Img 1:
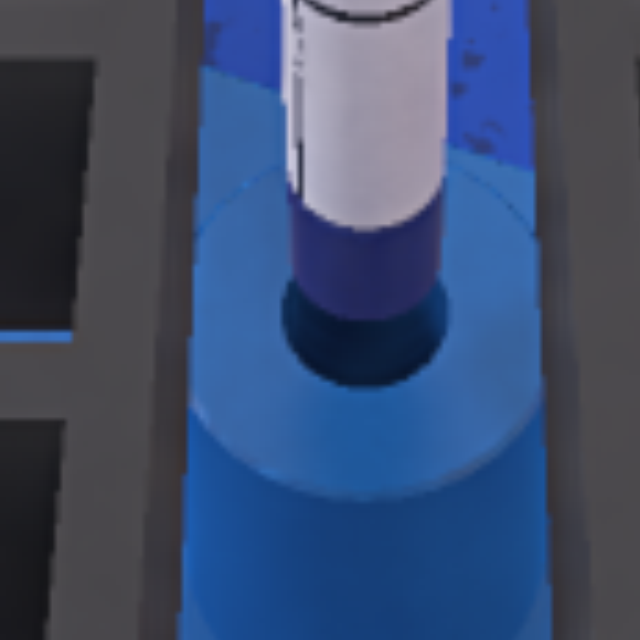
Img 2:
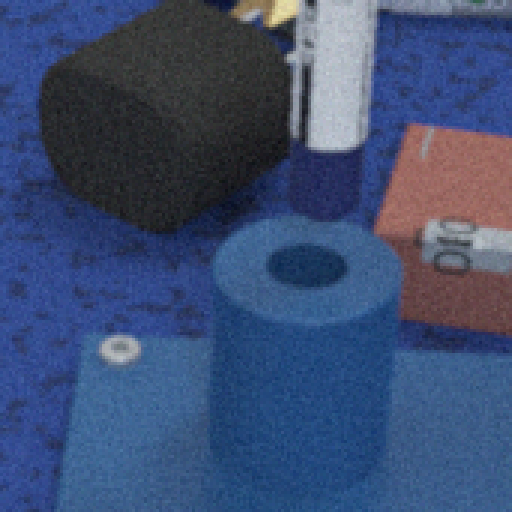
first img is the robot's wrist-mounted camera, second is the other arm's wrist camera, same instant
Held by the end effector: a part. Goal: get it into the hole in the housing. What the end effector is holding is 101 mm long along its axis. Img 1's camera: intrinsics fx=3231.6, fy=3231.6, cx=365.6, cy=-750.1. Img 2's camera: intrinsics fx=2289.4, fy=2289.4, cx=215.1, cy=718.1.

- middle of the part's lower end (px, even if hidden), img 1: (366, 261)
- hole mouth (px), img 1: (365, 311)
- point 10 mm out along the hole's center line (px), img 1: (365, 215)
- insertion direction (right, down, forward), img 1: [0.00, 0.76, 0.65]
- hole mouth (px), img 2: (307, 265)
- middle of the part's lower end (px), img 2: (324, 206)
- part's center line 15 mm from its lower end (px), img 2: (331, 91)
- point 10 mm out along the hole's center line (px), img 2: (311, 193)
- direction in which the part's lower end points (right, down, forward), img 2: [-0.02, 0.71, 0.70]
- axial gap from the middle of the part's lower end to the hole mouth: 7.9 mm
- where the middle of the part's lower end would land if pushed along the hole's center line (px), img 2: (320, 263)
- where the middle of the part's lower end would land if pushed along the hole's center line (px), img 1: (366, 337)

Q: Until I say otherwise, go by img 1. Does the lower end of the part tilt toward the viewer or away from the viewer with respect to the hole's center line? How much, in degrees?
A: 0°

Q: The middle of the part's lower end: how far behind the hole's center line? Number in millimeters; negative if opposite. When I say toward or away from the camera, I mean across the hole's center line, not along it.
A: -1.7

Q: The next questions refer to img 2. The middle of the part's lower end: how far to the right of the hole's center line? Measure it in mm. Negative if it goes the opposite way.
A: +1.5

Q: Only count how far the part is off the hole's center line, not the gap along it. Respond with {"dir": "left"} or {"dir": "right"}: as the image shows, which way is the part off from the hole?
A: {"dir": "right"}
